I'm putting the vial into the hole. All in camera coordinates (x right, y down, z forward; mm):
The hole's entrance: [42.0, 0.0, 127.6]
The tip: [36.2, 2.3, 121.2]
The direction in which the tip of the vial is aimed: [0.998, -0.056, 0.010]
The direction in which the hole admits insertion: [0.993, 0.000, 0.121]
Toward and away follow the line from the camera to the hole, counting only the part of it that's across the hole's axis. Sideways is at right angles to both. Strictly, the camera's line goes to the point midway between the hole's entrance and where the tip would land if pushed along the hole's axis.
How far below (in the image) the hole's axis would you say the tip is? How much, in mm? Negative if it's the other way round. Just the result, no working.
2.3
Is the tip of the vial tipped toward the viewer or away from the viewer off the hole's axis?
toward
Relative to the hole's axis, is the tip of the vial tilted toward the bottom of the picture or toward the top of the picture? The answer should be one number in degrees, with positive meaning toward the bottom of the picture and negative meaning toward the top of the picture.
-3
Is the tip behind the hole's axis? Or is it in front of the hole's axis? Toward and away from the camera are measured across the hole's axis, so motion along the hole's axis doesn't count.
in front
